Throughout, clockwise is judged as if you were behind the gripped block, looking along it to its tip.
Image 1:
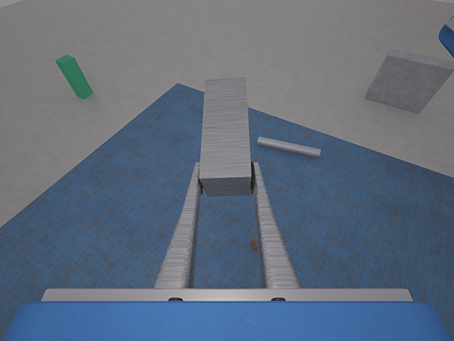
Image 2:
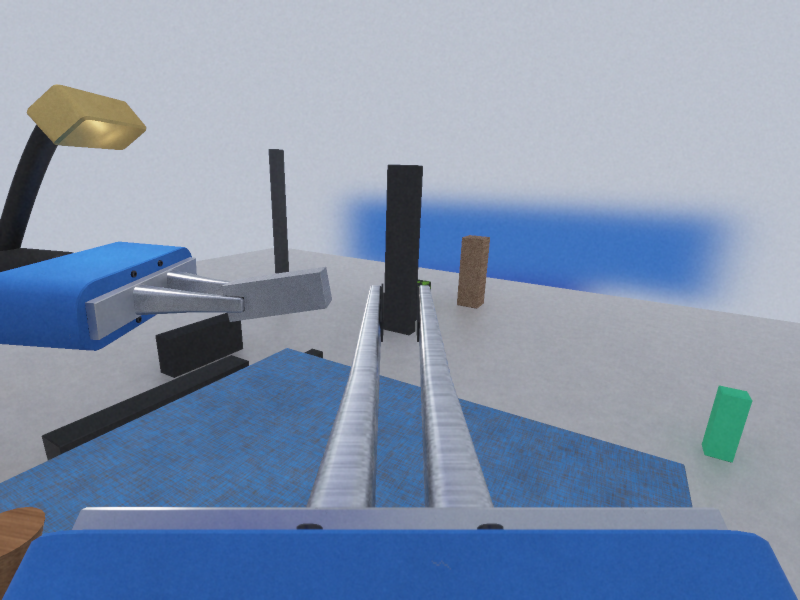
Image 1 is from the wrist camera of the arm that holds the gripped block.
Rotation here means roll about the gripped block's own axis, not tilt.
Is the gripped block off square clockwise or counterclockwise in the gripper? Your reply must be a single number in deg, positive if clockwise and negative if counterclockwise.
-4
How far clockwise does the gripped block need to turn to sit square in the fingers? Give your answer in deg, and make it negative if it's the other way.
4
